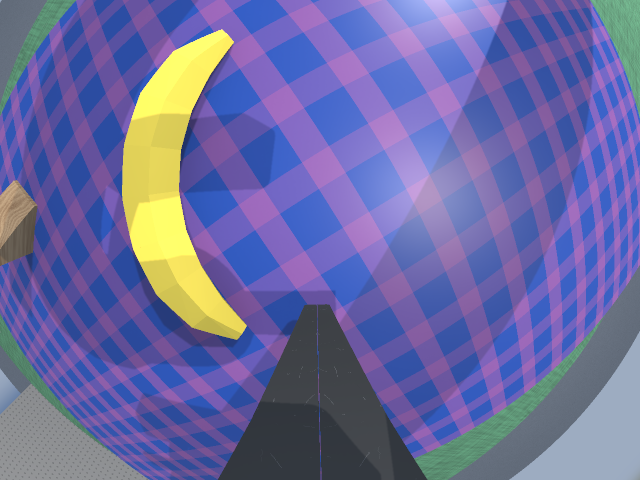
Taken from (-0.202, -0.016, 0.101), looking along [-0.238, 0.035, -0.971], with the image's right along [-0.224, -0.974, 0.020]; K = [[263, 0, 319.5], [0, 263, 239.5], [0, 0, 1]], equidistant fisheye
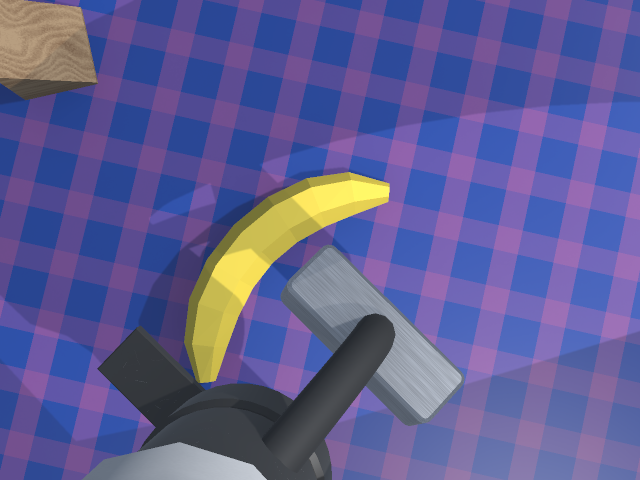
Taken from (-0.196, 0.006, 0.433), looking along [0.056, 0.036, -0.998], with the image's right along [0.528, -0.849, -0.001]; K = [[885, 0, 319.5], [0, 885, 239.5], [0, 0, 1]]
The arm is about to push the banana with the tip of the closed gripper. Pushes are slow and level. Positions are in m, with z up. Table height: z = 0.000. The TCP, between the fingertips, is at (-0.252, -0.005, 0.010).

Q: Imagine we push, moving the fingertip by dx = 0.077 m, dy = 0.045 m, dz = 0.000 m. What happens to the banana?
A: It slides, and turns counterclockwise by about 10° (seen from above).
